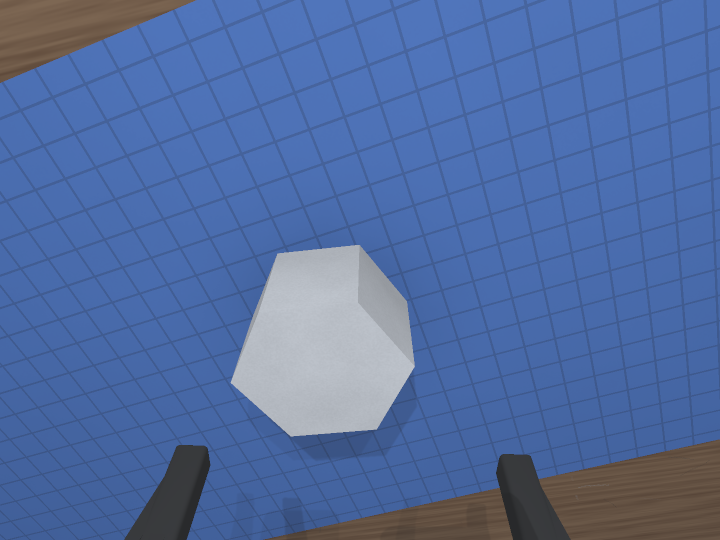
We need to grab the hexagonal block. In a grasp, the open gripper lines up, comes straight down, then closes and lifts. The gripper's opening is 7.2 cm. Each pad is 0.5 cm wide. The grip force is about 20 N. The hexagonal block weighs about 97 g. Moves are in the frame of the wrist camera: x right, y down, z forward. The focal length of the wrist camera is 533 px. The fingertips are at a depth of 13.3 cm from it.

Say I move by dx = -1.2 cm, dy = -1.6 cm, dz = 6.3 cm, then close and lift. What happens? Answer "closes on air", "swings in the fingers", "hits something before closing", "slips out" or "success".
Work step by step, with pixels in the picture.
Open fingertips: [225, 353] and [420, 359]
Their height above the table: 2.7 cm
Way in: clear.
The fingers overlap it by 1.4 cm from their tips.
Width at the pads: 6.0 cm
Once gripped, the pads press on it about 10° from head-on.
Weight: about 97 g
Center of mass: [325, 338], 0.5 cm horizontally from the middle of where it's gripped
The pads can hold that.
Answer: success
